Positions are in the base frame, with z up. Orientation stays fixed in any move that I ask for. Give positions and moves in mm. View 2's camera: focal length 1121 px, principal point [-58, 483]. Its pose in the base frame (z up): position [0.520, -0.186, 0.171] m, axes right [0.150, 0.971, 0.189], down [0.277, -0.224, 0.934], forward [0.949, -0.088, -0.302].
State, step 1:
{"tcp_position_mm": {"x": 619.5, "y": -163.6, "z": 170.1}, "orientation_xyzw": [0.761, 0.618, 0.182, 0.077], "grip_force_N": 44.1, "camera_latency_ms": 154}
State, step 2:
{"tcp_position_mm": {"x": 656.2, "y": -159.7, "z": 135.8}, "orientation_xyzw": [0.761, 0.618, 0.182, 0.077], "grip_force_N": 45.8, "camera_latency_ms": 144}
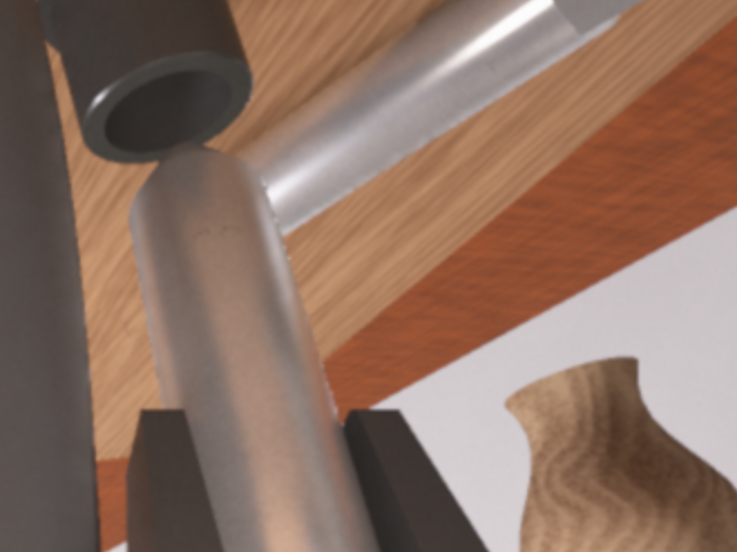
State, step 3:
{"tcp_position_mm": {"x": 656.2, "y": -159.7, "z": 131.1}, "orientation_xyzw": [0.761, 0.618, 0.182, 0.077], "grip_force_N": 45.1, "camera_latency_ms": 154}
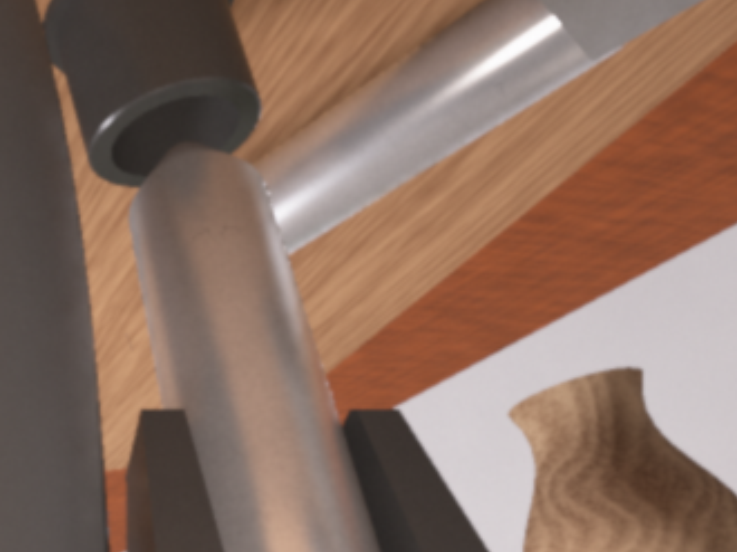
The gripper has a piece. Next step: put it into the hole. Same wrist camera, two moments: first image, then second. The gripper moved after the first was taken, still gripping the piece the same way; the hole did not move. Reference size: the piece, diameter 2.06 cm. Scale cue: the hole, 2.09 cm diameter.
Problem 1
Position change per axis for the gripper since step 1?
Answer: {"x": 36.7, "y": 3.9, "z": -39.0}
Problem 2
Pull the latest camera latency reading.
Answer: 154 ms
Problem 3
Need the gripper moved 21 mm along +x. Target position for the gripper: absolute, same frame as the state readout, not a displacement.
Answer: {"x": 677.2, "y": -159.7, "z": 131.1}
